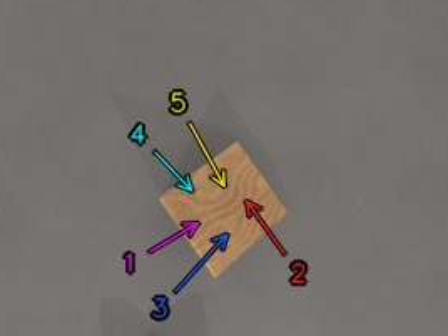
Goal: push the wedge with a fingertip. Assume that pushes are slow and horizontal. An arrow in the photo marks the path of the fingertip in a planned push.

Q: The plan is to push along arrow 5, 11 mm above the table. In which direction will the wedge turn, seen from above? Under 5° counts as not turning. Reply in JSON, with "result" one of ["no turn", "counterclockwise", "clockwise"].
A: {"result": "clockwise"}
